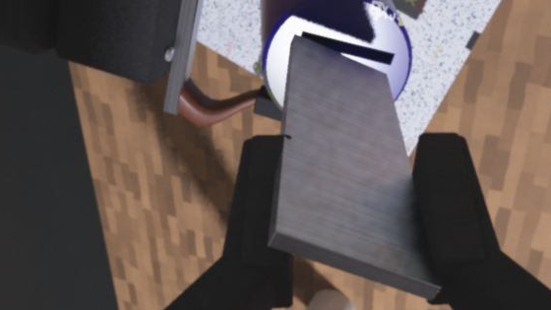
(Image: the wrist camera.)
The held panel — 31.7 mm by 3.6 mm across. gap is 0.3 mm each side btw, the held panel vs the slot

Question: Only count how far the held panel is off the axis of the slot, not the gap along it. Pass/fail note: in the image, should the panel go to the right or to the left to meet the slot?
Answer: To the right
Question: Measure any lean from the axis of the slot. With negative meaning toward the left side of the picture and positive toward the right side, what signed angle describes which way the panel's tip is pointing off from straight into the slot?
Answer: +3°
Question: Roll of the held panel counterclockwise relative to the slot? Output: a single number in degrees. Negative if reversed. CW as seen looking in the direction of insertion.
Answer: -8
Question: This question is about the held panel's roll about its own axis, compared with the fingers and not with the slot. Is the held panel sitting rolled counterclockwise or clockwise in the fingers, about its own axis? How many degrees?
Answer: clockwise, 25°
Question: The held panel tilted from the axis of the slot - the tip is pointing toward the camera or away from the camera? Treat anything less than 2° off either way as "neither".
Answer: away
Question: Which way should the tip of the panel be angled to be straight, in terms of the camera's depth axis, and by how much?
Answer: Toward the camera, 5°
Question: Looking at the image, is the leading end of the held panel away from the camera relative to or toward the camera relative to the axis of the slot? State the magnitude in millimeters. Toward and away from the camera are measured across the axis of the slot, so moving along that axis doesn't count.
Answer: toward, 3.7 mm
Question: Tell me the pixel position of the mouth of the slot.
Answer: [347, 48]
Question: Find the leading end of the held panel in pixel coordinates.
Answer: [339, 58]
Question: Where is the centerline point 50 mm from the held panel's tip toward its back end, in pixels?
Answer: [346, 137]
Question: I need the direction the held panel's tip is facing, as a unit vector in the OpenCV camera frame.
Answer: [-0.03, -0.54, 0.84]
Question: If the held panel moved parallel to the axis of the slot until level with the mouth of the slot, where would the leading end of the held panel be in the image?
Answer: [334, 41]
